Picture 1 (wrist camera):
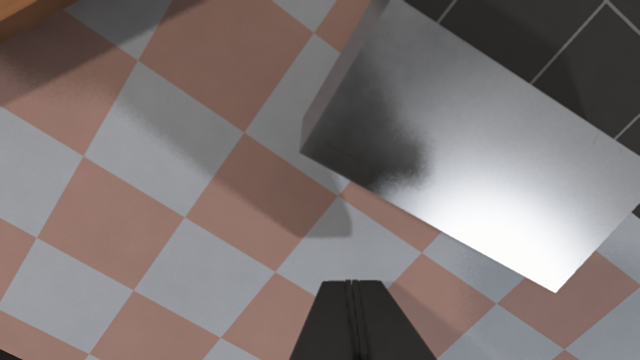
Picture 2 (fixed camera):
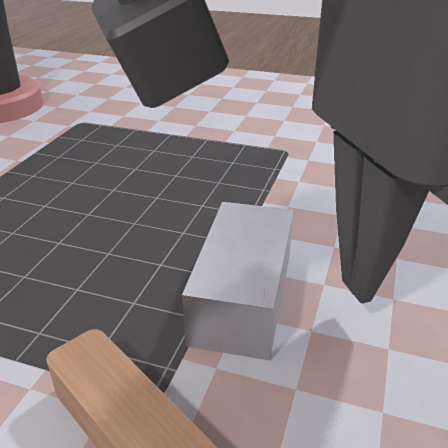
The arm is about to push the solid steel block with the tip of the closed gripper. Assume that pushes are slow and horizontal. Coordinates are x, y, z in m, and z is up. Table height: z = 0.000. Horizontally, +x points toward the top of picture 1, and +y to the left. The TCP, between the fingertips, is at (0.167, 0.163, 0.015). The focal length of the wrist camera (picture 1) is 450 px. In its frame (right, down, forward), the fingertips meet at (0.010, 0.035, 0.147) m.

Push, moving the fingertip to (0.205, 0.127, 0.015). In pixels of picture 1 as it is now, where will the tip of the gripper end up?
(477, 177)

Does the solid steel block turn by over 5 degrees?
Yes
